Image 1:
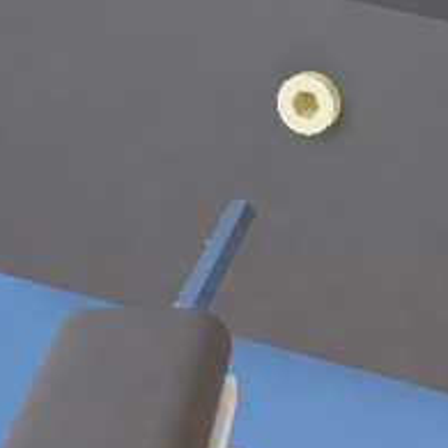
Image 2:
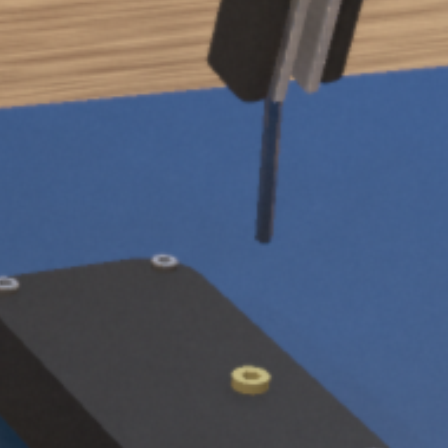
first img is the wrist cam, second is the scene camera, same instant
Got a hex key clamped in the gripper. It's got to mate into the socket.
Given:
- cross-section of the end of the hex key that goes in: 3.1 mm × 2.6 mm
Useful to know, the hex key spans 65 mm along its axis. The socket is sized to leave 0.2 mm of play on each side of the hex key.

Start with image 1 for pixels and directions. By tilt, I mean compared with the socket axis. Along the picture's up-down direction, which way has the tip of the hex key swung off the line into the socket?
Upward

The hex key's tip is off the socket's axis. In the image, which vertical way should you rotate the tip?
Down

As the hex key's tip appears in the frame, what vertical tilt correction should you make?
Tip tilted down

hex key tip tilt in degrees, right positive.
-10

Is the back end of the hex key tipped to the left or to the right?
right

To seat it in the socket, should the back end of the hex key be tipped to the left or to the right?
left

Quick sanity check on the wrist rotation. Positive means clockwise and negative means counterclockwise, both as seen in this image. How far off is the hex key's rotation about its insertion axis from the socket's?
-8°

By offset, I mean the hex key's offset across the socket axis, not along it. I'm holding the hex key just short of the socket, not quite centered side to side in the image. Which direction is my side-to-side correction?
Leftward.

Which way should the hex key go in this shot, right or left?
It should go left.

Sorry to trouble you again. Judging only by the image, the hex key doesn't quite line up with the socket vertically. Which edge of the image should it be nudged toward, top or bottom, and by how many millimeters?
Top, 3.5 mm

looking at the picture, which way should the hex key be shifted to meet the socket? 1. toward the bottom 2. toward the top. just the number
2

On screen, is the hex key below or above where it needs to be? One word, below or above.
below
